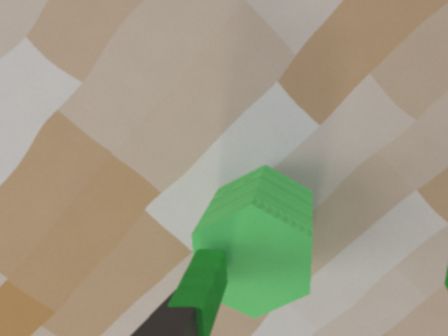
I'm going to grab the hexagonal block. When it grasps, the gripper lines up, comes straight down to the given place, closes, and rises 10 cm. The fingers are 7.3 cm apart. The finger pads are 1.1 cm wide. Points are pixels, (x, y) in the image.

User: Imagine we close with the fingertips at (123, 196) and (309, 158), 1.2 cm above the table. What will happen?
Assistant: A finger catches its edge, and pushes it aside.
